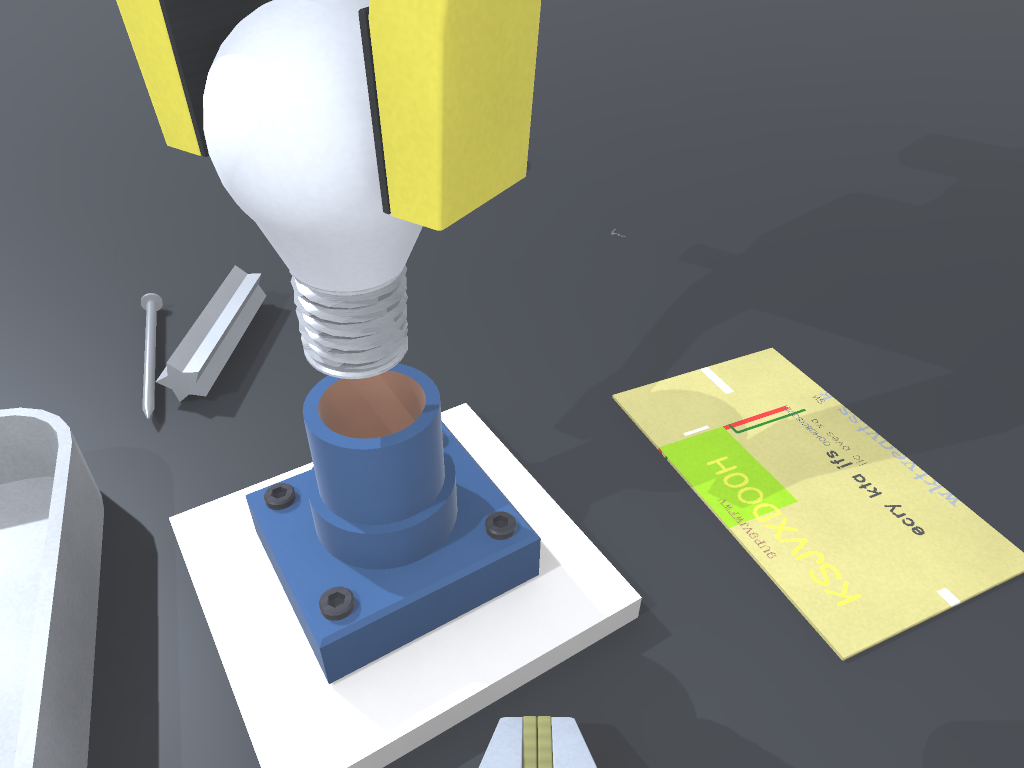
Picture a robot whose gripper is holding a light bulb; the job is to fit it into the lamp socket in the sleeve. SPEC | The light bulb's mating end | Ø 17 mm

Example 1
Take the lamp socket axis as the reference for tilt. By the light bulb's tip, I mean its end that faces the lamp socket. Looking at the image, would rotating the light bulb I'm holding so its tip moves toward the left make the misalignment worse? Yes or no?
Yes
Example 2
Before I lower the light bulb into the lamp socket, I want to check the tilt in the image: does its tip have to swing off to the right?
Yes
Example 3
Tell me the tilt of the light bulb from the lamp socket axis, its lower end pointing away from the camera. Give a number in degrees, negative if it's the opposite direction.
4.6
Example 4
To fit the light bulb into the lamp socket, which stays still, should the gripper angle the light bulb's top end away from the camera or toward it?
Angle the top end 4.6 degrees away from the camera.
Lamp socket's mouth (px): [372, 402]
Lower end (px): [356, 346]
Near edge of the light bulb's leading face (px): [360, 378]
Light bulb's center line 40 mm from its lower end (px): [332, 101]
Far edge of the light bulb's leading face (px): [352, 317]
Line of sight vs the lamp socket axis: 50.6 deg
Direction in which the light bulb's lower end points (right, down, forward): [-0.06, 0.73, 0.68]
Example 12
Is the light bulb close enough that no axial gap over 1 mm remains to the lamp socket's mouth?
No
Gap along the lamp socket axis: 12 mm
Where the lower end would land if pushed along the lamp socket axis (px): [364, 403]
